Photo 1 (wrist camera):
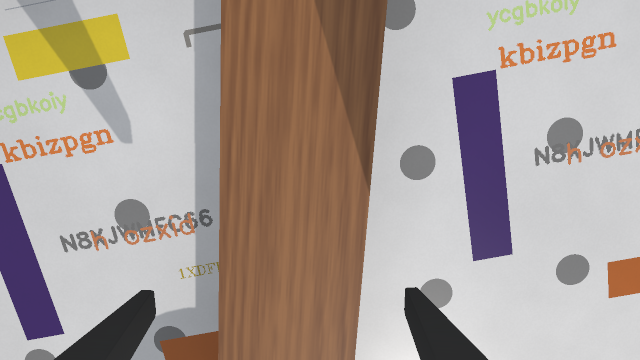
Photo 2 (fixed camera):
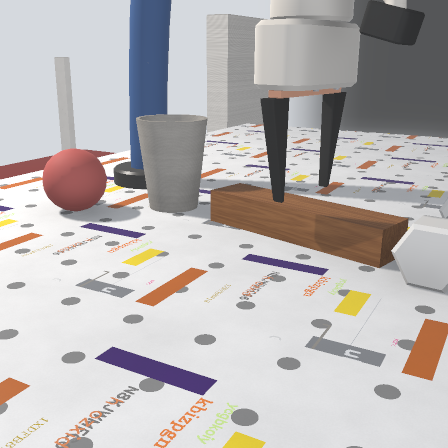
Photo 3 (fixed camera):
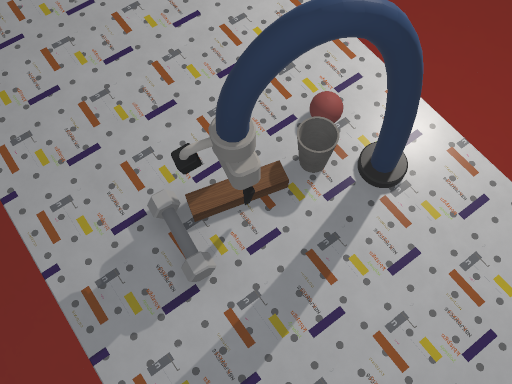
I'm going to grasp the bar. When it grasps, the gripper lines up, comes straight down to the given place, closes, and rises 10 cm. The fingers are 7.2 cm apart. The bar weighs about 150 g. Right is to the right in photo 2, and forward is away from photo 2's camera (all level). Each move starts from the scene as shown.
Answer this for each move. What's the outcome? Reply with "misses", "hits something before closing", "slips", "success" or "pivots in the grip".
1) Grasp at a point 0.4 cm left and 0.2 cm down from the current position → misses
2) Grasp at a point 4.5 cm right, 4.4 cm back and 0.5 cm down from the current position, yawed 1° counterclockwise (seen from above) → misses
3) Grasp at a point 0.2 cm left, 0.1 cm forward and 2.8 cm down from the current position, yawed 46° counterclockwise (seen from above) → hits something before closing
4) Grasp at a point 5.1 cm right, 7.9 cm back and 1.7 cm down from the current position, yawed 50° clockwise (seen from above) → hits something before closing
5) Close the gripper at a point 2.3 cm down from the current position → success
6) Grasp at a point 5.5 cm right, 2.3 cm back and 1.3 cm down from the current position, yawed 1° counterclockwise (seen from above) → hits something before closing
